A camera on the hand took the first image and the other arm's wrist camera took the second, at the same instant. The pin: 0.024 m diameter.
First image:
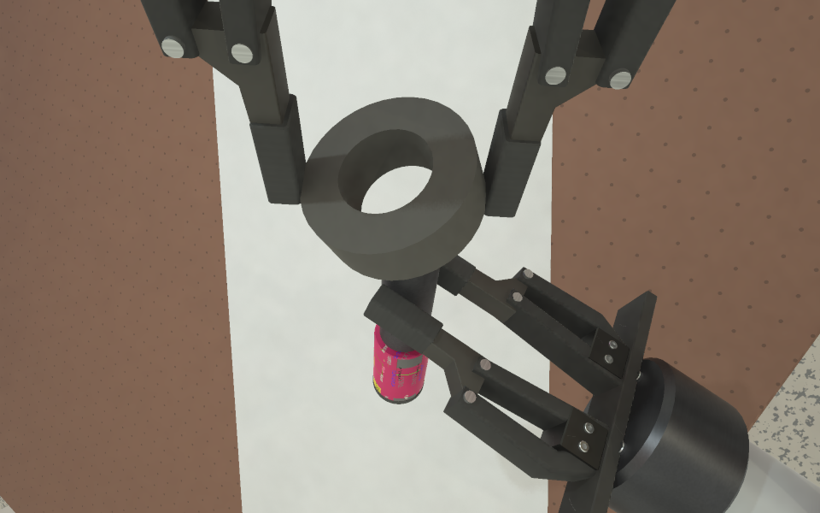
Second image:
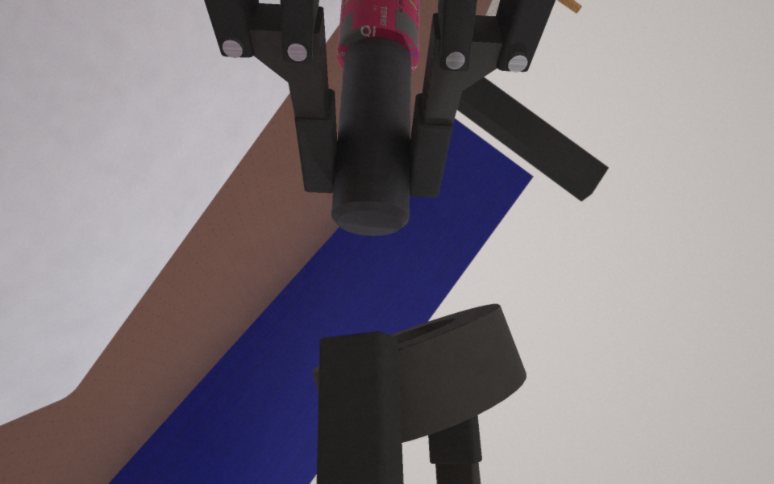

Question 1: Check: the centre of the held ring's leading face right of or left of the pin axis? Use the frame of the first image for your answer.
left
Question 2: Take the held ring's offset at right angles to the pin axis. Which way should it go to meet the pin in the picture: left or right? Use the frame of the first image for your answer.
Right
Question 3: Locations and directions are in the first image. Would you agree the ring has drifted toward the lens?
Yes
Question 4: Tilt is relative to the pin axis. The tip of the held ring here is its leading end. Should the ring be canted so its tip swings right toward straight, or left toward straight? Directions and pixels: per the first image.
Left
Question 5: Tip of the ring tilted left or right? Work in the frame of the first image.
Right
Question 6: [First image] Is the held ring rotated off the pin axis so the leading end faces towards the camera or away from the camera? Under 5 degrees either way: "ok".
away
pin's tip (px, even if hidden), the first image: (412, 248)
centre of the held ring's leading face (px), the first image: (403, 203)
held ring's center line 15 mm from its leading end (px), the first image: (389, 178)
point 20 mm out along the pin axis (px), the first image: (416, 212)
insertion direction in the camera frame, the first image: [-0.07, 0.65, 0.76]
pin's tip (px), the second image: (369, 223)
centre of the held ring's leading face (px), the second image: (405, 336)
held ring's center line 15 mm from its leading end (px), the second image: (423, 387)
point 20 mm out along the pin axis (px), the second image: (366, 287)
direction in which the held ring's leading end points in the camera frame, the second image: [-0.33, -0.93, 0.13]
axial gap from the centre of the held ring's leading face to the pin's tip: 33.6 mm
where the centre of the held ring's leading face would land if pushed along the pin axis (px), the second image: (407, 225)
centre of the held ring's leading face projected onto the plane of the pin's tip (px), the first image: (398, 267)
